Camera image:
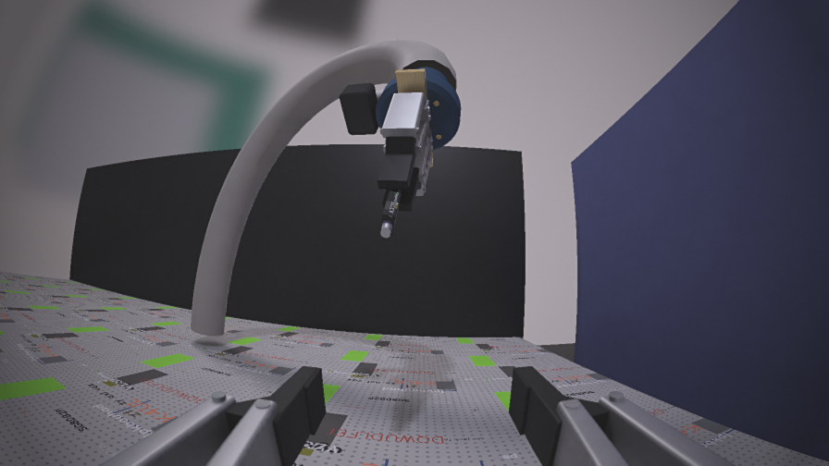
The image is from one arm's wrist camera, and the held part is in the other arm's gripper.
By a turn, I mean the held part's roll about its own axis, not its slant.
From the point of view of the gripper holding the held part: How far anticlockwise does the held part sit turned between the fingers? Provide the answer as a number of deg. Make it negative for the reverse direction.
15

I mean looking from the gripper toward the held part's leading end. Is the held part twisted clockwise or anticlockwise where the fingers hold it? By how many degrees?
anticlockwise, 15 degrees

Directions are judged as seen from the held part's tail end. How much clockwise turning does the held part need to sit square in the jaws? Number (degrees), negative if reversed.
15
